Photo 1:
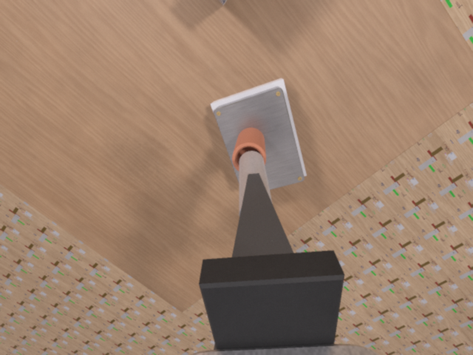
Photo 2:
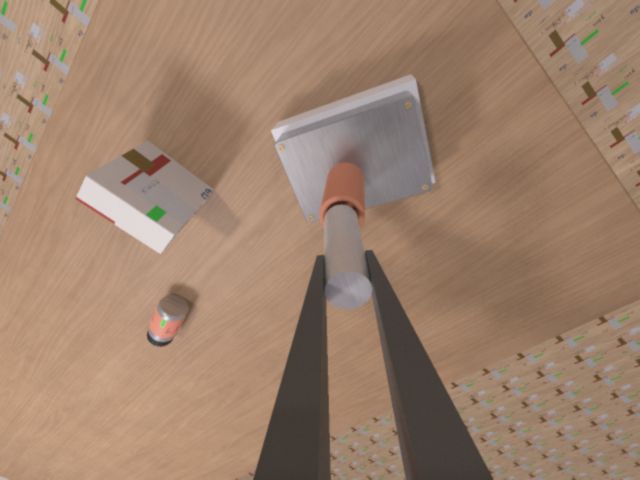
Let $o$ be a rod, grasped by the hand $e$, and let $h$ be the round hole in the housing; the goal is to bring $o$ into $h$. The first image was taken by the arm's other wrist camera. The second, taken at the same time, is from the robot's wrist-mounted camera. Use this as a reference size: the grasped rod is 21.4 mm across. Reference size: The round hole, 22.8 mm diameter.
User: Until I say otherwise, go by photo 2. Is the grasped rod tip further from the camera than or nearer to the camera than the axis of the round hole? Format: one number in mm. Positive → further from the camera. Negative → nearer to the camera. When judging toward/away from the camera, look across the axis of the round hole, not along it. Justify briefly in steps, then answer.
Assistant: Photo 2: tip at x=341, y=220, round hole at x=342, y=217
Photo 1: tip at x=251, y=162, round hole at x=249, y=159
Let g be the gap along the axis, d the offset away from photo 2's camera, and s the offset to the right in photo 2
s ≈ -0.5 mm
In photo 2 it looks 2.0 mm out along the axis: 0.49 g + 0.87 d = 2.0
In photo 1 it looks 2.3 mm across the axis (right is positive): -1.0 d = 2.3
Solving: g = 8.2 mm, d = -2.3 mm
=> -2.3
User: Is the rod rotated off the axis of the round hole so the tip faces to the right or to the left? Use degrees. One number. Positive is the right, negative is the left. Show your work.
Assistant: Tip at x=341, y=220
50 mm back along its center line: x=345, y=262
If it were straight, that would be at x=336, y=267
The difference has a component of 8.5 px to the right
At about 1.93 px/mm, that's 8.5 / 1.93 = 4.4 mm
Its back end leans asin(4.4 / 50) = 5° that way, so its tip points to the left
=> -5
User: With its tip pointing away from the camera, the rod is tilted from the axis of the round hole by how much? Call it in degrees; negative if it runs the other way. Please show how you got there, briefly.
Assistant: Tip at x=341, y=220
50 mm back along its center line: x=345, y=262
If it were straight, that would be at x=336, y=267
The difference has a component of 5.9 px nearer to the camera
At about 1.54 px/mm, that's 5.9 / 1.54 = 3.8 mm
Its back end leans asin(3.8 / 50) = 4° that way, so its tip points further from the camera
=> 4
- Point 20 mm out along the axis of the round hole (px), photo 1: x=248, y=167
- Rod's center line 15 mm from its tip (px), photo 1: x=252, y=170
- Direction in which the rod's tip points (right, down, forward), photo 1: [0.01, -0.49, 0.87]
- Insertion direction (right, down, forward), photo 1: [0.08, -0.40, 0.91]
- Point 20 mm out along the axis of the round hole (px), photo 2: x=340, y=232
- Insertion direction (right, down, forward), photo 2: [0.10, -0.54, 0.83]
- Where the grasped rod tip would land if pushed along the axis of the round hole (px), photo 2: x=341, y=213
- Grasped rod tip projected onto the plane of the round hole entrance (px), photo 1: x=251, y=159
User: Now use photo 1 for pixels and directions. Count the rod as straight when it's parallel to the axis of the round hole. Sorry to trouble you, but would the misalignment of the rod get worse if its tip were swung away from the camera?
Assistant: No
